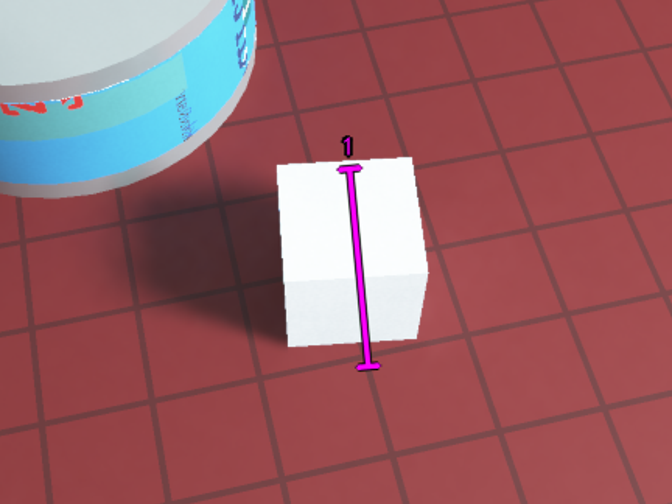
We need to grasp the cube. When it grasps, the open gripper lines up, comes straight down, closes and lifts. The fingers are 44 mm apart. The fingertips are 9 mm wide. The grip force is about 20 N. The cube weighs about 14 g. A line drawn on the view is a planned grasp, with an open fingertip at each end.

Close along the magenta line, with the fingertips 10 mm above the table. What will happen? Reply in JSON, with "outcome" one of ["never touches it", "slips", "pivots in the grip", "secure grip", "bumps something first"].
{"outcome": "secure grip"}
